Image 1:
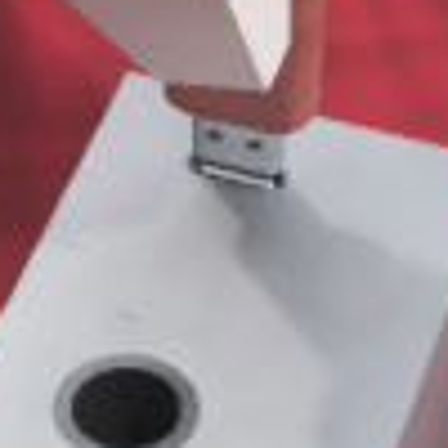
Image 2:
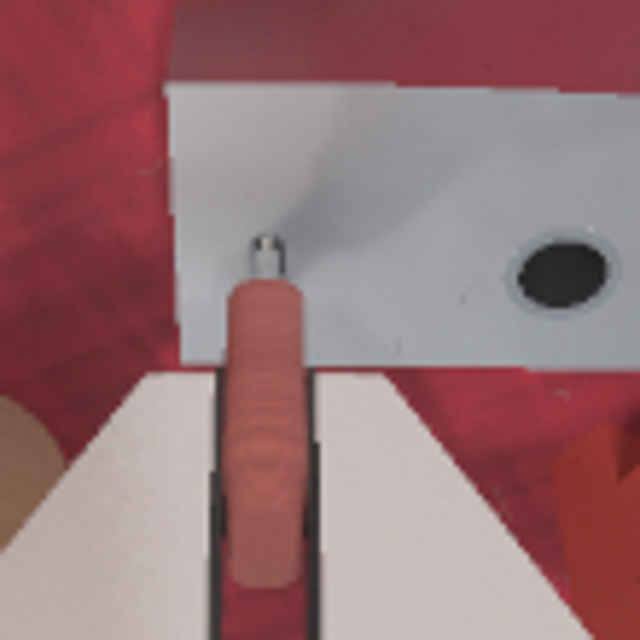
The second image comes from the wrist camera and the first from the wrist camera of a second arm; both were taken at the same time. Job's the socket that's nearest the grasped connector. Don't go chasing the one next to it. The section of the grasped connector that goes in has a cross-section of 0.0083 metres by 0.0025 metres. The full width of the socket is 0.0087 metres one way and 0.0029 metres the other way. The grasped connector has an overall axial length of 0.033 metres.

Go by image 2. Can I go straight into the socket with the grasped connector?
Yes. It's lined up and straight, so push it straight in.
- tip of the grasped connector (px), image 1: [237, 158]
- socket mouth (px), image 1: [237, 170]
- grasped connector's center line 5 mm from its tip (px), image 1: [239, 116]
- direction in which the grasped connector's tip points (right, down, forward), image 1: [-0.02, 0.69, 0.73]
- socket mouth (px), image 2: [266, 270]
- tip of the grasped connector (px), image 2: [266, 279]
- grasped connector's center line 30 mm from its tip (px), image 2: [264, 519]
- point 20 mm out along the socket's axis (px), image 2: [265, 418]
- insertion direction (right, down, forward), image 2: [-0.01, -0.76, 0.65]
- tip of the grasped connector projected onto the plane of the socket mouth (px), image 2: [266, 270]
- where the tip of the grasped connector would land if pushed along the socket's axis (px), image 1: [237, 170]
